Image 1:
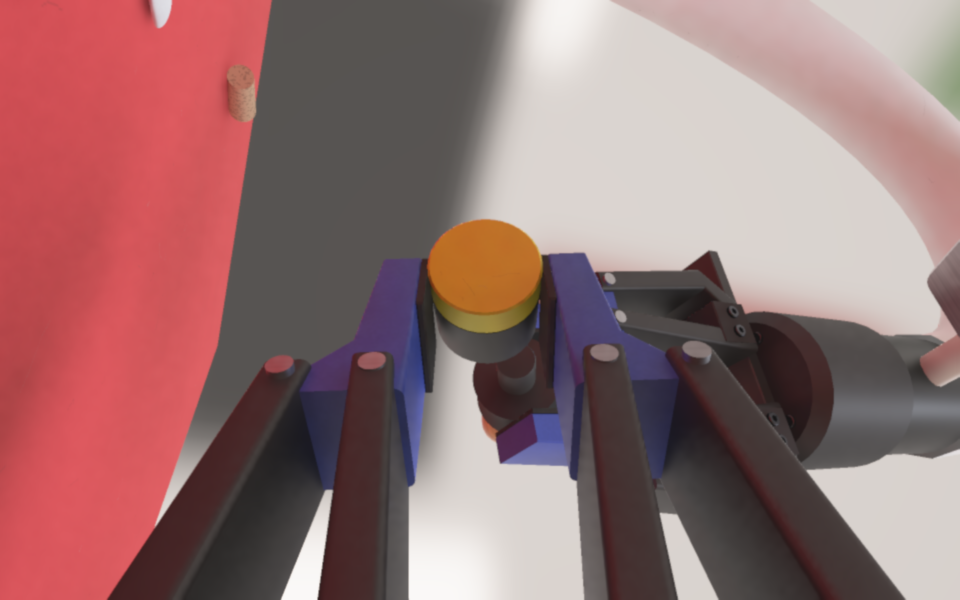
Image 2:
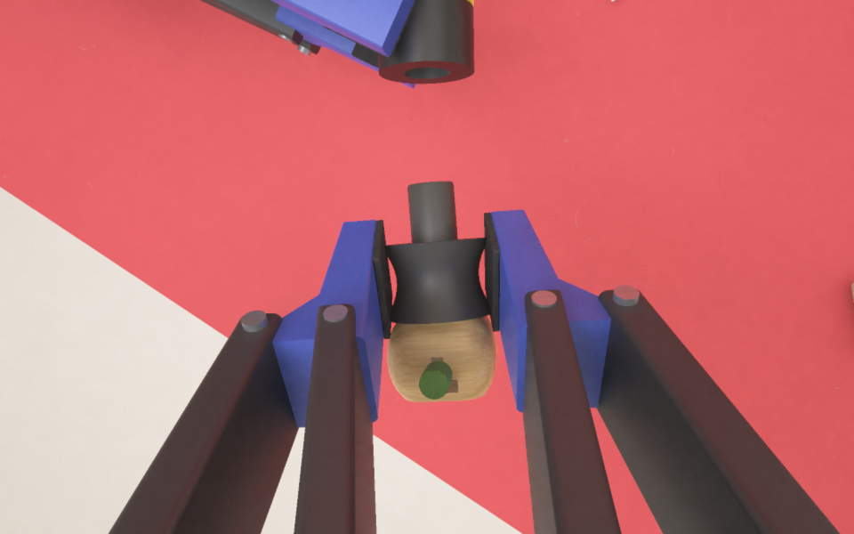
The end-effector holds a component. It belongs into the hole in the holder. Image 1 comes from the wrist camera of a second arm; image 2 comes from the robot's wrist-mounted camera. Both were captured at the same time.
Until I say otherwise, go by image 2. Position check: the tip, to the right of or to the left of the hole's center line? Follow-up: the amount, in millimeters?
right, 0.3 mm

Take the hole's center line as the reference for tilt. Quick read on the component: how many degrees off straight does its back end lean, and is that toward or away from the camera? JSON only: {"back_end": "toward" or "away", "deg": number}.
{"back_end": "toward", "deg": 3}

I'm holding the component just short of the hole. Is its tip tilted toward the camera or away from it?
Away from the camera.

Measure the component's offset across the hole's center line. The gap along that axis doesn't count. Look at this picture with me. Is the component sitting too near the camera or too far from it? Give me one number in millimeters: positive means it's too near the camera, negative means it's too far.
+8.0 mm

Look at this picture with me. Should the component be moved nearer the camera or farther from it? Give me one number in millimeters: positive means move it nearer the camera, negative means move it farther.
-8.0 mm

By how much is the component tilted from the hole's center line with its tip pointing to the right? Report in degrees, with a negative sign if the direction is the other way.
-3

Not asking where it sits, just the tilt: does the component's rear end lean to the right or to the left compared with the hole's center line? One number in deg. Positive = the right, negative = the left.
3

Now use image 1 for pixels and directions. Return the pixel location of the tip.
(515, 360)

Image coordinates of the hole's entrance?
(486, 317)

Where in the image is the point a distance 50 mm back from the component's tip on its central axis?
(518, 410)

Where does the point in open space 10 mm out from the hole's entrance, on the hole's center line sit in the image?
(487, 336)

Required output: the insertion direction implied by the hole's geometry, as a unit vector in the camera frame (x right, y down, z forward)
[-0.02, -0.50, -0.87]

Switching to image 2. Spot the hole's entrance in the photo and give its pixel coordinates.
(426, 73)

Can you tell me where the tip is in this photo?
(430, 183)

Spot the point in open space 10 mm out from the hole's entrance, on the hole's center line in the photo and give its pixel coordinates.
(427, 113)

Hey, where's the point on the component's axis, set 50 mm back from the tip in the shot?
(445, 380)

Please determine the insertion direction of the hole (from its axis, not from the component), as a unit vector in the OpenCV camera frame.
[-0.02, -0.99, -0.11]

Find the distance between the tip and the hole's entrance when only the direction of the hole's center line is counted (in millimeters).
28.5 mm

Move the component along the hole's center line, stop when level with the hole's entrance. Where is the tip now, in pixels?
(427, 65)

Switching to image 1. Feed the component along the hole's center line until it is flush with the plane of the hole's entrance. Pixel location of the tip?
(518, 311)

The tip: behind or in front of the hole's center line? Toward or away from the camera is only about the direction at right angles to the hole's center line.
behind

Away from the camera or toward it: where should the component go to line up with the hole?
Toward it
